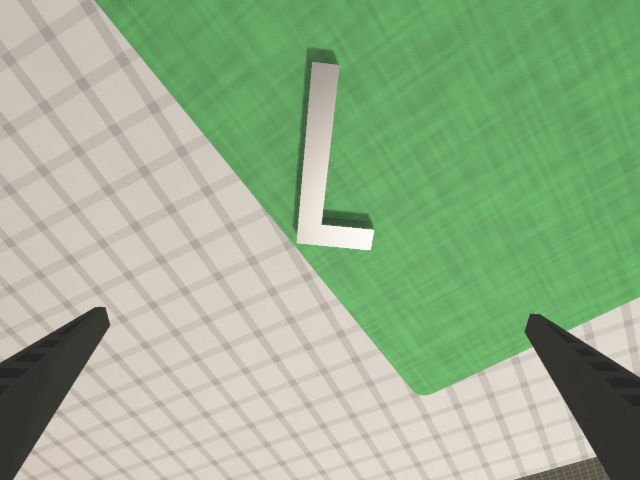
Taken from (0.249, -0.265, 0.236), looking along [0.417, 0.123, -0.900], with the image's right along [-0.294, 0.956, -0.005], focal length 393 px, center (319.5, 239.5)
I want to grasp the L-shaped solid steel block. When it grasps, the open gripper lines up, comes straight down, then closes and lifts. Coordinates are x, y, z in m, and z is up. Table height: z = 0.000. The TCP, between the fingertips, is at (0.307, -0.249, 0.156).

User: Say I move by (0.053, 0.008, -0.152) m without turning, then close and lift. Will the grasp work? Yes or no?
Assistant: No

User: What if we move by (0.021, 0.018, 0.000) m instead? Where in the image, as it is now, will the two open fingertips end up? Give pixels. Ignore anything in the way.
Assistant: (168, 390) and (545, 395)

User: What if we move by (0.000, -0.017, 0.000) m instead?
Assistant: (35, 299) and (464, 306)

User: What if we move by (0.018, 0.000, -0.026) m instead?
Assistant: (143, 309) and (461, 314)

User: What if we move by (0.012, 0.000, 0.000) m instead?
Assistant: (104, 352) and (503, 358)

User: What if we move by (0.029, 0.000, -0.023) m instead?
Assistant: (136, 341) and (450, 346)

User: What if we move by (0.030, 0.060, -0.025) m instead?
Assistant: (309, 380) and (601, 384)

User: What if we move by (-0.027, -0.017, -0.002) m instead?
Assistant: (39, 197) and (516, 205)
